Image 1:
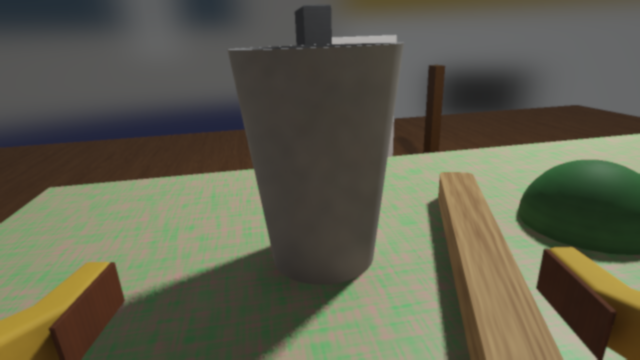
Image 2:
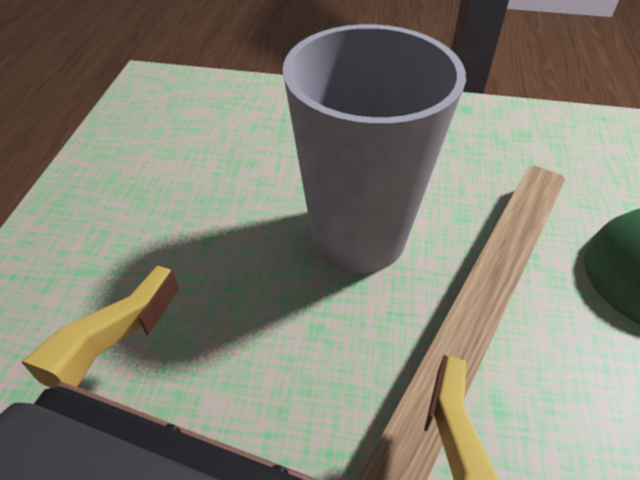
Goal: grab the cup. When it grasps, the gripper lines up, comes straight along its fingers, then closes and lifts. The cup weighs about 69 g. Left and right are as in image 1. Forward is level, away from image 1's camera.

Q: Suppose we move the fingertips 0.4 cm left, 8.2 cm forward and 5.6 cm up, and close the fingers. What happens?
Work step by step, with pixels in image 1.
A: Open fingertips: (180, 45) and (443, 35)
Their height above the table: 10.6 cm
Way in: clear.
The fingers overlap it by 2.8 cm from their tips.
Width at the pads: 7.0 cm
Once gripped, the pads press on it about 20° from head-on.
Weight: about 69 g
Center of mass: (320, 164)
The pads can hold that.
Answer: It's held firmly, and lifts cleanly.
